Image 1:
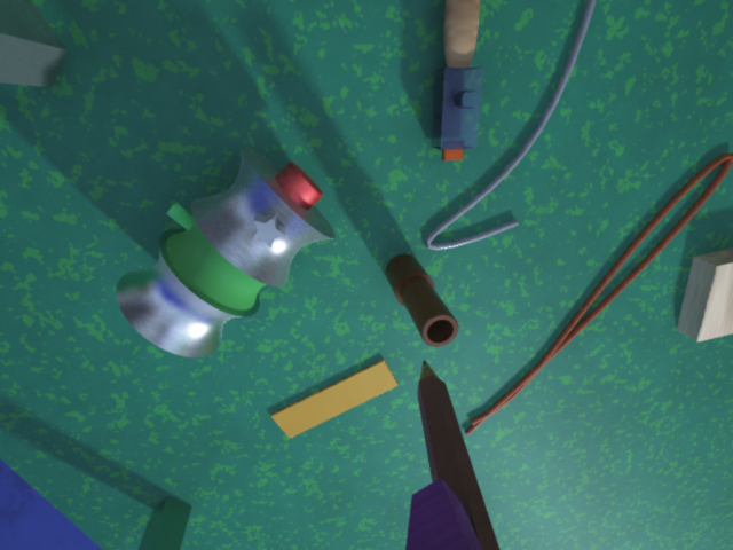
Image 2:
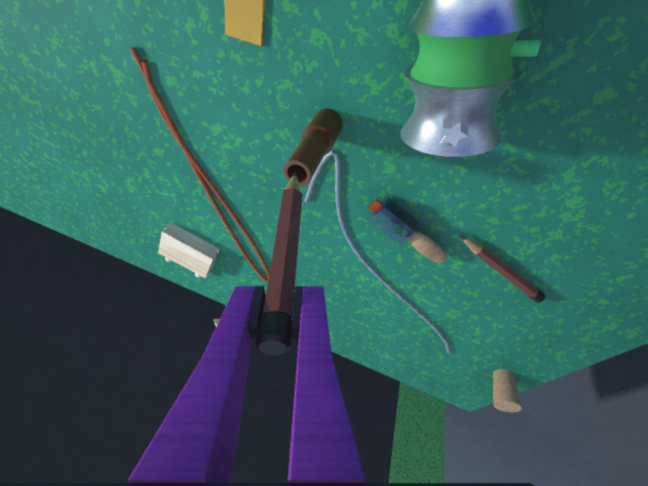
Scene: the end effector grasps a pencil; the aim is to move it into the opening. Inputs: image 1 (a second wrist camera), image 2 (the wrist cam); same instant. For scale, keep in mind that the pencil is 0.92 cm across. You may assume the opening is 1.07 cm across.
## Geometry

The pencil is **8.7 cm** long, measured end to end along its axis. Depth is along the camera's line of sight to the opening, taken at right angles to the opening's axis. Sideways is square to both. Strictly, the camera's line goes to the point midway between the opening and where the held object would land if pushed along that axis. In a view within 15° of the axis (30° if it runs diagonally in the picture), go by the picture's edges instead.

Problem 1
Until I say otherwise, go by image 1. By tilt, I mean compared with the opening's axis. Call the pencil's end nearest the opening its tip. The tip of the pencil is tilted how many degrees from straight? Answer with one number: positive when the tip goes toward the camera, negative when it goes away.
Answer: -15.1°
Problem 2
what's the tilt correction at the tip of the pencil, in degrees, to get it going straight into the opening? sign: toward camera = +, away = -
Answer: +15.1°
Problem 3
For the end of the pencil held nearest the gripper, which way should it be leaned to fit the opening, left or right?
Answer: right
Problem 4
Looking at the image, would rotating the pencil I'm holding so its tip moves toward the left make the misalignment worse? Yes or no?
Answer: No
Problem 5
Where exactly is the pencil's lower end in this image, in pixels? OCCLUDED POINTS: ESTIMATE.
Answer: (424, 361)
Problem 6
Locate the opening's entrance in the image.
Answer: (440, 331)
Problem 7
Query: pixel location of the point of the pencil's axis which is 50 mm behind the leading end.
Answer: (449, 462)
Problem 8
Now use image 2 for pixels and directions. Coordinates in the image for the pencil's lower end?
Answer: (295, 173)
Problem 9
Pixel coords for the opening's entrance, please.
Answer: (297, 173)
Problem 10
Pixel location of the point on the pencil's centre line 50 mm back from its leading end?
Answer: (285, 248)
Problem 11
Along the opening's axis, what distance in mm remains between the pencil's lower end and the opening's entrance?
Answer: 14.6 mm
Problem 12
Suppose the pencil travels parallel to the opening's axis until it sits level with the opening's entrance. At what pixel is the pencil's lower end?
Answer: (305, 157)
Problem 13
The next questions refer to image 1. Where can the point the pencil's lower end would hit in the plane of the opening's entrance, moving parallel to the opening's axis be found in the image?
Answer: (413, 338)
